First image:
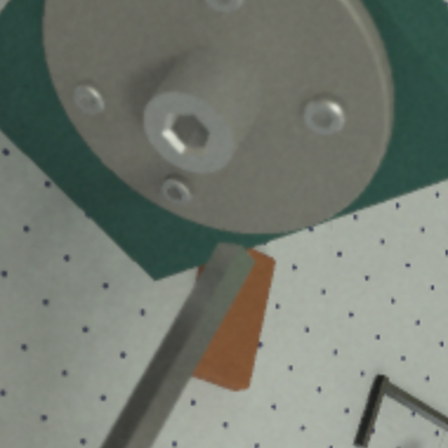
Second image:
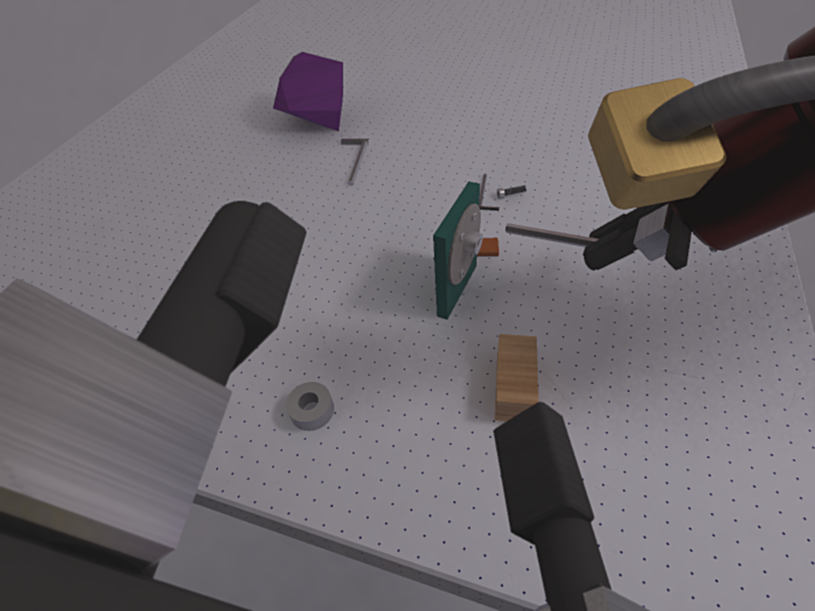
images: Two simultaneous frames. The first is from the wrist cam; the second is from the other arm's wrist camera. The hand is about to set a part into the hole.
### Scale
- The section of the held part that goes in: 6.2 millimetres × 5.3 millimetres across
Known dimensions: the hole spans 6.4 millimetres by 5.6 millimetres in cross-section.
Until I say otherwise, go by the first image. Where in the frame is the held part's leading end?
(234, 256)
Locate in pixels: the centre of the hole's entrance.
(187, 134)
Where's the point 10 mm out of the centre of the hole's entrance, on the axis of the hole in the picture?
(151, 190)
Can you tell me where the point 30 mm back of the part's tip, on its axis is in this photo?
(130, 439)
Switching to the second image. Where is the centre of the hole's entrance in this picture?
(479, 243)
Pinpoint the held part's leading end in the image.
(506, 227)
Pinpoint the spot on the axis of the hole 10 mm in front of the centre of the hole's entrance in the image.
(494, 247)
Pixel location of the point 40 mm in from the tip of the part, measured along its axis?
(571, 239)
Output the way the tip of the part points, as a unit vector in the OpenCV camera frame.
[-0.88, -0.23, 0.41]
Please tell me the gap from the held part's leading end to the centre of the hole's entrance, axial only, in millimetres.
13.2 mm
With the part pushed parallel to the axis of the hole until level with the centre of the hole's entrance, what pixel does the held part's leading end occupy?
(486, 223)
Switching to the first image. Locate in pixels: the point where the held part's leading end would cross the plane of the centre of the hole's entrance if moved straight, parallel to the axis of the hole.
(281, 180)
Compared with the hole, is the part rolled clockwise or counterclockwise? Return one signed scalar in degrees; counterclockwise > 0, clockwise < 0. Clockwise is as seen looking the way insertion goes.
-2
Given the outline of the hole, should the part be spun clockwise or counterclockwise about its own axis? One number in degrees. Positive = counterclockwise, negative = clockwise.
2
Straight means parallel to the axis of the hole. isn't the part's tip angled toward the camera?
no
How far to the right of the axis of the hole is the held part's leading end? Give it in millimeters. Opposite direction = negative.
14.2
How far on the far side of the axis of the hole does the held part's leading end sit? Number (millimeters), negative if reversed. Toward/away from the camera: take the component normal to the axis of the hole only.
-2.1
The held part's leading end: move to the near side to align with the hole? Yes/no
No
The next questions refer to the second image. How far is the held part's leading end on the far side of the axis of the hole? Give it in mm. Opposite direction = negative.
4.1
